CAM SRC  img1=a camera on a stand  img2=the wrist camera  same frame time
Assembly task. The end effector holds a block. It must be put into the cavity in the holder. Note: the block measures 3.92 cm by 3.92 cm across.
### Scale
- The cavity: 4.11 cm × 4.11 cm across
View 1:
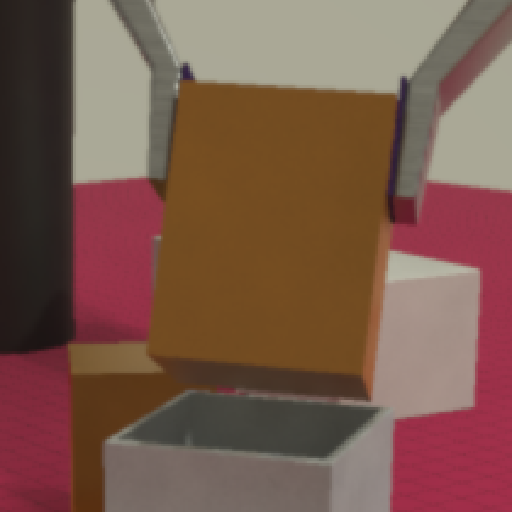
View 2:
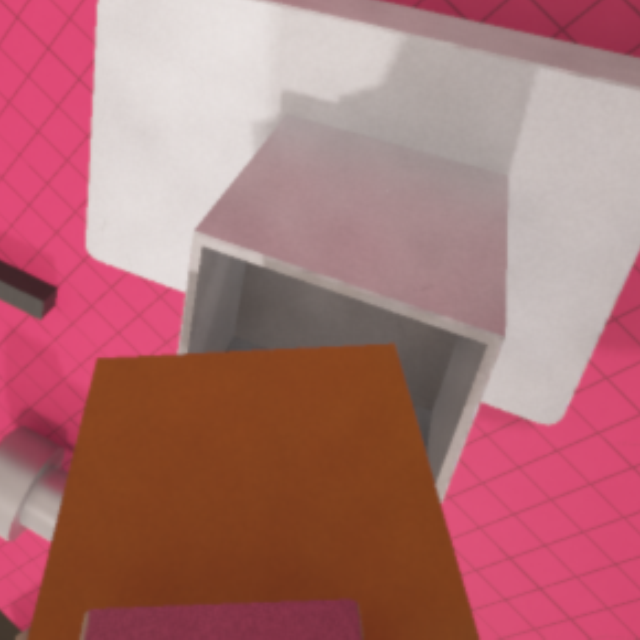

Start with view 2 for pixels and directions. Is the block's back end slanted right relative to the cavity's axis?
Yes
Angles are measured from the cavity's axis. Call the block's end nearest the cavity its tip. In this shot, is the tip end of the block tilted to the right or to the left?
It's tilted to the left.
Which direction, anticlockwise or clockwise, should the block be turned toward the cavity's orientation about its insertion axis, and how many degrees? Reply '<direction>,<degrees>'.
clockwise,11
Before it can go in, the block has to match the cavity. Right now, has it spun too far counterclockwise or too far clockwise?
counterclockwise
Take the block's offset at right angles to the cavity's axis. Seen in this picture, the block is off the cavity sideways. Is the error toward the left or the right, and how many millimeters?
Toward the left, 5 mm
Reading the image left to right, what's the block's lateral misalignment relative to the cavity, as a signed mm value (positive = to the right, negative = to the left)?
-5 mm
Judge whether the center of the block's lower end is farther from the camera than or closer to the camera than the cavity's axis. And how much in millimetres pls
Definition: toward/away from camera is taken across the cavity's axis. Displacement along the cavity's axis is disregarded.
4 mm farther
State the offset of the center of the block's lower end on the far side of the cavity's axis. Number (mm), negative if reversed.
4
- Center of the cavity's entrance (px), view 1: (253, 423)
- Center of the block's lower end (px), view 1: (263, 379)
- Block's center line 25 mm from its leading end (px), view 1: (279, 250)
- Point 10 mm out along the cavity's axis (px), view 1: (254, 373)
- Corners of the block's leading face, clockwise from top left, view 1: (146, 354), (362, 375), (371, 402), (177, 382)
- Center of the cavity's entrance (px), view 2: (310, 398)
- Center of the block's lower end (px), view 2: (253, 454)
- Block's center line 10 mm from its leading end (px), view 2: (254, 522)
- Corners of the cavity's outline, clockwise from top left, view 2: (201, 245), (487, 344), (413, 544), (175, 440)
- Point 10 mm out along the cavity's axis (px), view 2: (291, 450)
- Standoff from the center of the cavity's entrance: 10 mm
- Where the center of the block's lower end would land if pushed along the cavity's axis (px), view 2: (274, 403)
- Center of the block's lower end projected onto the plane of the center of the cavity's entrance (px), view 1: (262, 431)
